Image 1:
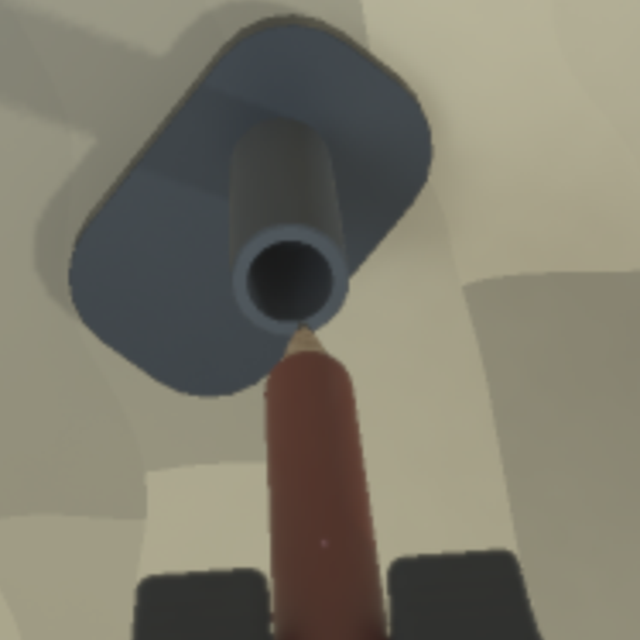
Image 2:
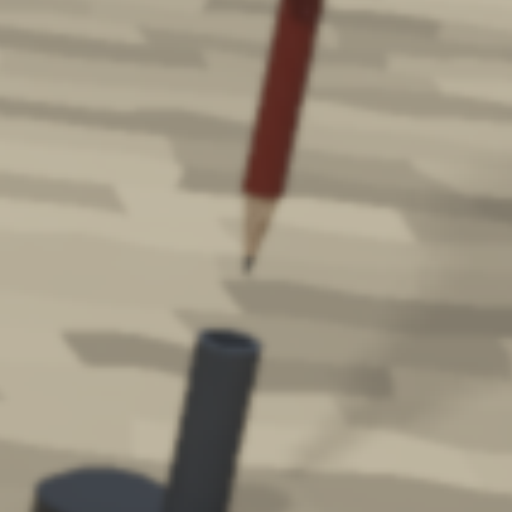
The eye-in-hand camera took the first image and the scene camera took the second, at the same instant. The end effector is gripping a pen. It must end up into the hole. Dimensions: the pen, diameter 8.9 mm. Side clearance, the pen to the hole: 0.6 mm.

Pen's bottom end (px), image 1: (302, 324)
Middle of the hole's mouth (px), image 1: (289, 281)
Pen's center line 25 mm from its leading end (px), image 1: (311, 422)
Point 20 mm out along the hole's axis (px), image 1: (295, 348)
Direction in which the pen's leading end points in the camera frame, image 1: [-0.03, -0.29, 0.96]
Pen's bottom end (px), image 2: (245, 275)
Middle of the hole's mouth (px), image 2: (229, 339)
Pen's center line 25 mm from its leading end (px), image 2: (269, 160)
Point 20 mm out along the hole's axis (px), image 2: (248, 248)
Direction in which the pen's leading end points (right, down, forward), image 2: [-0.11, 0.91, 0.39]
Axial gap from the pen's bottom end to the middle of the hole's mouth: 0.015 m
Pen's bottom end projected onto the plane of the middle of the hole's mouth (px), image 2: (232, 341)
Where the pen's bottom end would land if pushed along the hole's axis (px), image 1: (298, 277)

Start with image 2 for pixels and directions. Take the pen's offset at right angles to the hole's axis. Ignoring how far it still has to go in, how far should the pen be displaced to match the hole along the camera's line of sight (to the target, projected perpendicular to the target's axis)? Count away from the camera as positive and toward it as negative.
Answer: +1 mm

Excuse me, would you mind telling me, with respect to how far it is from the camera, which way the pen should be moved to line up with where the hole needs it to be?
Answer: Farther from the camera
